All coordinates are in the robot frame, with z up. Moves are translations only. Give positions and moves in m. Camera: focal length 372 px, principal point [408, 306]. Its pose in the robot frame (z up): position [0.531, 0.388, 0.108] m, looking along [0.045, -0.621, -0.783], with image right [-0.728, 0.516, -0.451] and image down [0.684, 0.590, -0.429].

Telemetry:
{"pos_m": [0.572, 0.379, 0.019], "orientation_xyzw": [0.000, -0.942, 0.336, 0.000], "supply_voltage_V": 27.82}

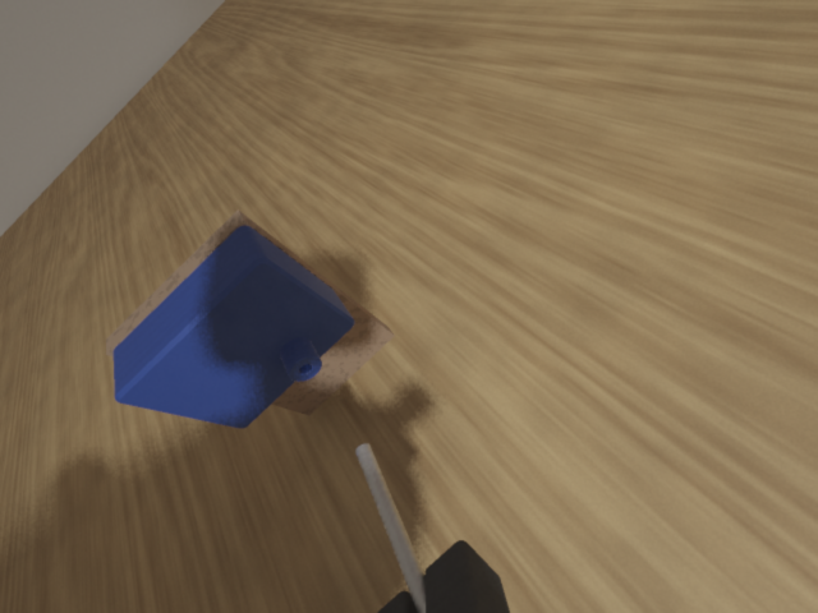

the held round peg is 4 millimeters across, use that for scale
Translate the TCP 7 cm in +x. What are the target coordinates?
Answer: [0.642, 0.379, 0.019]
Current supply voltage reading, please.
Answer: 27.82 V
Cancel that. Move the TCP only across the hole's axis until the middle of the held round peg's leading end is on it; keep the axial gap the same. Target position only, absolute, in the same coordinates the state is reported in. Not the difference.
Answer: [0.578, 0.379, 0.016]
